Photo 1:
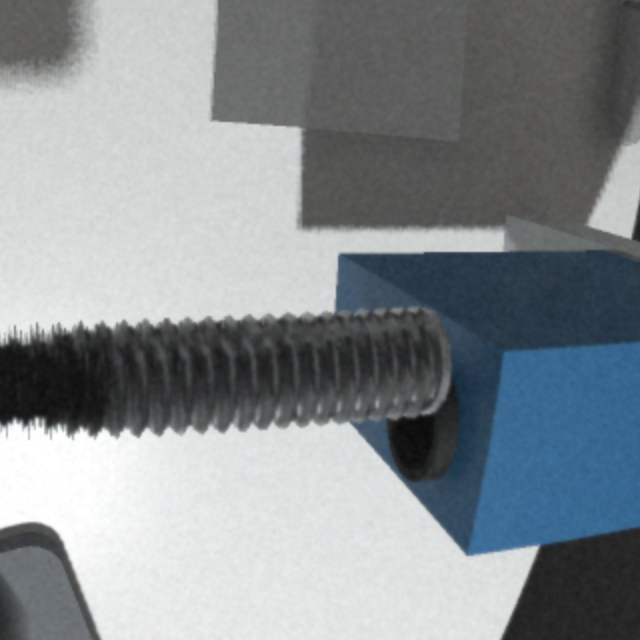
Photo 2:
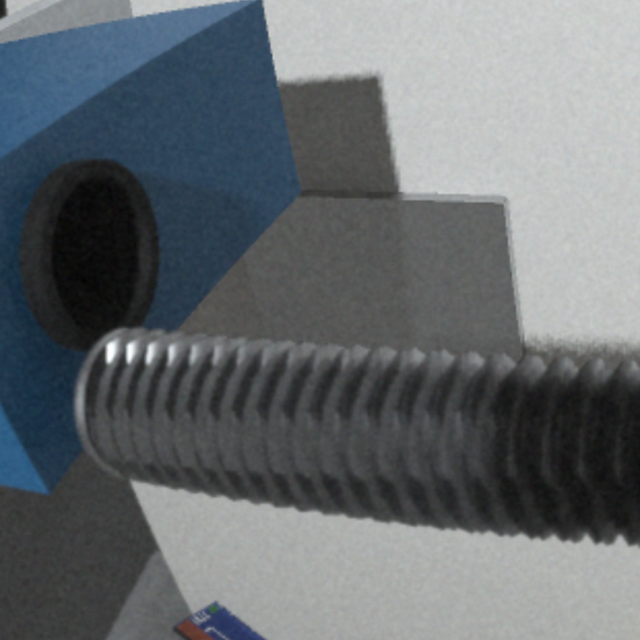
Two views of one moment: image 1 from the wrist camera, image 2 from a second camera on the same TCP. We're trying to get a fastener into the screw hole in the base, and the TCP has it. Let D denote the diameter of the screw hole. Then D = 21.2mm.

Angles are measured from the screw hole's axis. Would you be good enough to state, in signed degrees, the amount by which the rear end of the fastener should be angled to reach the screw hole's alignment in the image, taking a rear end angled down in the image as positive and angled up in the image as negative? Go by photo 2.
-2°

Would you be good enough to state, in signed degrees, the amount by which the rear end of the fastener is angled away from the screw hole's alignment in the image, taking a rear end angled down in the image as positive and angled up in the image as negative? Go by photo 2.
+2°

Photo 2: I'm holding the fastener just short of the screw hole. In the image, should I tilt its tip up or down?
Down

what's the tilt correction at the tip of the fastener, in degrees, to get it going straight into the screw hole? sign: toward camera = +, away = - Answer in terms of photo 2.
+3°

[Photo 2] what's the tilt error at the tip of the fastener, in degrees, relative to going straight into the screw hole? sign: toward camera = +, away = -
-3°

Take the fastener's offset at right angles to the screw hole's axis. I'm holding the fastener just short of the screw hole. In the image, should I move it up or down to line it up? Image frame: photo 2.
up

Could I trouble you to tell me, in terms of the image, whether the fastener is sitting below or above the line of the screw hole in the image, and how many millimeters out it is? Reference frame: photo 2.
Below, 19.0 mm

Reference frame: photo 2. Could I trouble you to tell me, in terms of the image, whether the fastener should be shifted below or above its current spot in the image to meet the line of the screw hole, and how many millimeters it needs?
Above, 19.0 mm
